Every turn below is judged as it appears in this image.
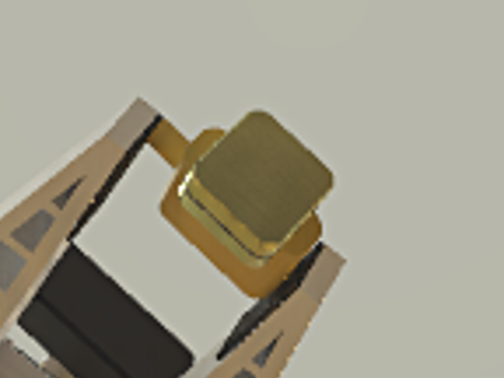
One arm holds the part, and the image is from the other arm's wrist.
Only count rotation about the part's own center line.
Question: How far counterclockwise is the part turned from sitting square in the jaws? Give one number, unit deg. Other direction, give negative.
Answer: -7
